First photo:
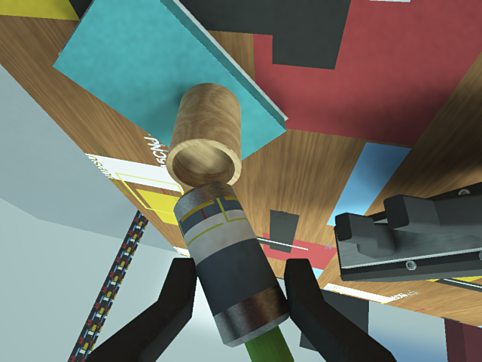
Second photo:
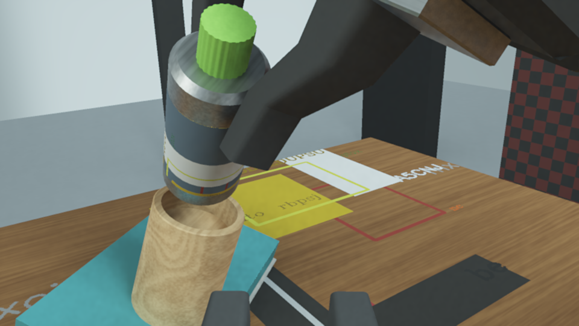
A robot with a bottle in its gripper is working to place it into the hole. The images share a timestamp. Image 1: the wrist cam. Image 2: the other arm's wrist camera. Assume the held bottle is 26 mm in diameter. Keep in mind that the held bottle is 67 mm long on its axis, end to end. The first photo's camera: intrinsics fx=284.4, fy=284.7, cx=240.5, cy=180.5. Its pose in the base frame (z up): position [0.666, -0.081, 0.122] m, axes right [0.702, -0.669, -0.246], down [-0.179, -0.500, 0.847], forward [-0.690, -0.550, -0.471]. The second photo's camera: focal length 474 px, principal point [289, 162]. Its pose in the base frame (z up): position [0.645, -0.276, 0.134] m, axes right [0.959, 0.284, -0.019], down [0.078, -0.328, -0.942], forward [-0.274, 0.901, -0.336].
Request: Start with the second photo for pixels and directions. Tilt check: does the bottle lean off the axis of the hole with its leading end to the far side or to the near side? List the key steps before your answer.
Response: If it were straight, the bottle would be seen about 61° from end-on
It's seen about 32° from end-on
Its rear end leans 61 - 32 = 29° to the near side, so its leading end points to the far side
So: far side

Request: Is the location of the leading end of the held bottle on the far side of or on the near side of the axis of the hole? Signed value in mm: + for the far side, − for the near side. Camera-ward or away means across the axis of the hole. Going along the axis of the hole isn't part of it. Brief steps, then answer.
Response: The second photo: leading end at [201, 174], hole at [200, 206]
The first photo: leading end at [201, 196], hole at [203, 168]
Let g be the gap along the axis, d the offset away from the second photo's camera, and s the offset to the right in the second photo
s ≈ -2.4 mm
In the second photo it looks 10.6 mm out along the axis: 0.85 g + 0.53 d = 10.6
In the first photo it looks 0.6 mm across the axis (right is positive): -0.95 d + 0.31 s = 0.6
Solving: g = 13.4 mm, d = -1.4 mm
So: -1.4

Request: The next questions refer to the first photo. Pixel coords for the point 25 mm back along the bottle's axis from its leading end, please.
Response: [225, 251]

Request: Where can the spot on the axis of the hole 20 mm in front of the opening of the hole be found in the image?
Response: [199, 204]

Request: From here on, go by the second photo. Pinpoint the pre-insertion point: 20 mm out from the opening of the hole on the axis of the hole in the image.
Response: [213, 158]

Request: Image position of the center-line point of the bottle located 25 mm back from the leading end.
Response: [209, 131]

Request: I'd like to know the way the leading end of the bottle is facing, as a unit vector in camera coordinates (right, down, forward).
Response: [-0.24, 0.54, 0.80]

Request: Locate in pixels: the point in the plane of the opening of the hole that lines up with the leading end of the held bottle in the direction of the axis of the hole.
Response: [192, 207]

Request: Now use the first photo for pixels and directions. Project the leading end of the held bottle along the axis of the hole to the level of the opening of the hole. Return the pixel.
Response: [204, 173]

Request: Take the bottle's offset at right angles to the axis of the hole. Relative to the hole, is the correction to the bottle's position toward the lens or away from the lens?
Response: Toward the lens
